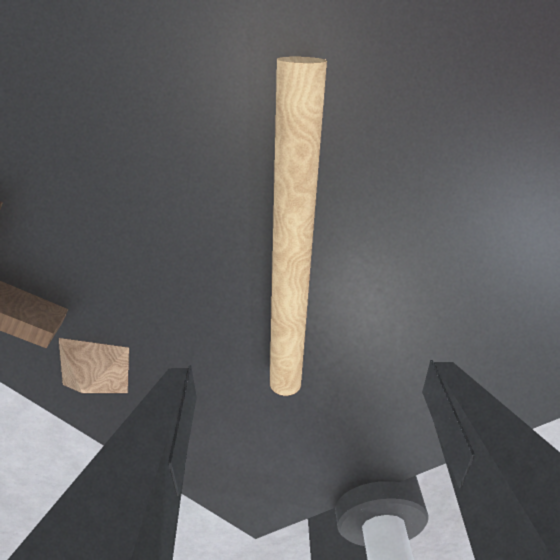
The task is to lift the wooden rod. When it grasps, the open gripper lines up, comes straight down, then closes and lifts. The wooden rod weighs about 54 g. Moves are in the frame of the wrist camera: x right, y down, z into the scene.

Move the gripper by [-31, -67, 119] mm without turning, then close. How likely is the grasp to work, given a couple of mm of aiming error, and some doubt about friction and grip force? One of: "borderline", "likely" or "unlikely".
unlikely
